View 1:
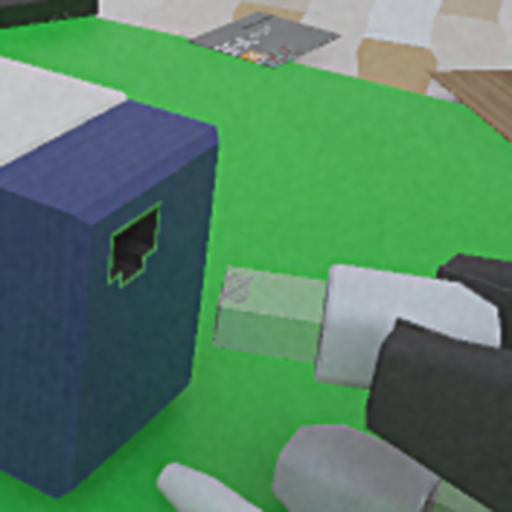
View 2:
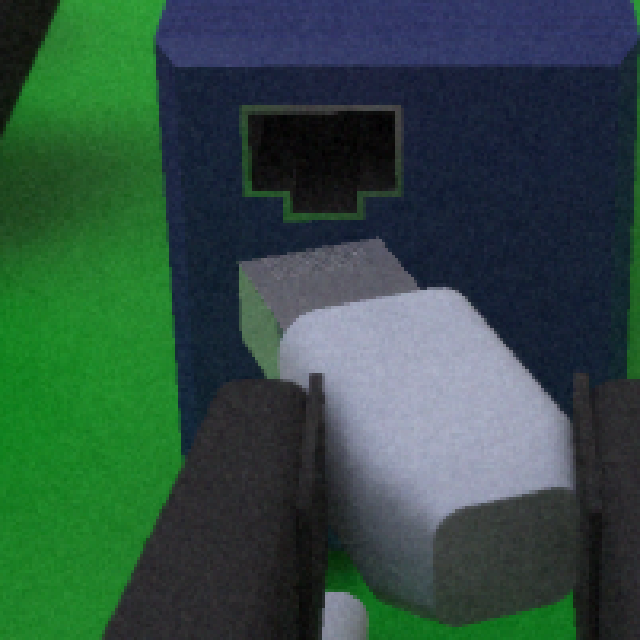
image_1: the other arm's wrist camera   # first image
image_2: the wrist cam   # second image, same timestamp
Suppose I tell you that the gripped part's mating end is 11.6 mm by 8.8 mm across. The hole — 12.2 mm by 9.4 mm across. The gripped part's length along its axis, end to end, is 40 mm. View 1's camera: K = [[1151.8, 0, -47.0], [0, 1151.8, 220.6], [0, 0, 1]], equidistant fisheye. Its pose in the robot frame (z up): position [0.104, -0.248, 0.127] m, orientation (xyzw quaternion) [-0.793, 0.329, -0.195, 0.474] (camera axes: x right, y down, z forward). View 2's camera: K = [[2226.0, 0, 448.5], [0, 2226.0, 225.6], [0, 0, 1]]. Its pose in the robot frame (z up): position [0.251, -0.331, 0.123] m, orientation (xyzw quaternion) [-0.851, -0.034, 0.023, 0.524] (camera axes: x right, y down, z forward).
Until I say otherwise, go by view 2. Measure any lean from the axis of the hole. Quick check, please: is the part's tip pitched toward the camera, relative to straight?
No
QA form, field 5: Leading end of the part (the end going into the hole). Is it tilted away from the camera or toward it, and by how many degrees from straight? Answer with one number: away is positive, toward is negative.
3.4°
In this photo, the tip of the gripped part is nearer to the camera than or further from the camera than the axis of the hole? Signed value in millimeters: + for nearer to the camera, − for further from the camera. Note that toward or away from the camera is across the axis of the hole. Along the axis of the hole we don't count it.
-4.7
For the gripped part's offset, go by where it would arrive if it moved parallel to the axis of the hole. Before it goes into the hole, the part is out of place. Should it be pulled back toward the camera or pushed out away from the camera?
Pulled back
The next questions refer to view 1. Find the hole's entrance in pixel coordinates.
(134, 242)
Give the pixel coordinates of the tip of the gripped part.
(219, 305)
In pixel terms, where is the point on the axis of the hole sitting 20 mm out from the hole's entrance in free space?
(254, 287)
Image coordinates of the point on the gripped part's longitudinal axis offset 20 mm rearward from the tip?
(357, 327)
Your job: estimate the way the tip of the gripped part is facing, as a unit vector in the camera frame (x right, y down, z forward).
[-0.95, -0.15, 0.29]
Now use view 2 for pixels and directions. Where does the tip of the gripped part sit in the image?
(309, 286)
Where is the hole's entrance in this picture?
(322, 151)
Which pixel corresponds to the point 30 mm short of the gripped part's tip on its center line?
(450, 479)
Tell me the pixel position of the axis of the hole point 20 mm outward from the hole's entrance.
(308, 262)
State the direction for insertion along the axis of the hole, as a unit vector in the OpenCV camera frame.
[0.00, -0.45, 0.89]
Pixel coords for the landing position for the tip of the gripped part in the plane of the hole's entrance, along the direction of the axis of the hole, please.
(319, 201)
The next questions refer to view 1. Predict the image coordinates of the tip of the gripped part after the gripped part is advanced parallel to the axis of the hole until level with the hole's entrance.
(130, 270)
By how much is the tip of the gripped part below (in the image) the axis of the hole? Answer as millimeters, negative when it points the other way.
4.1
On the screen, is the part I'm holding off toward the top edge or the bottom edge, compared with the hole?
bottom
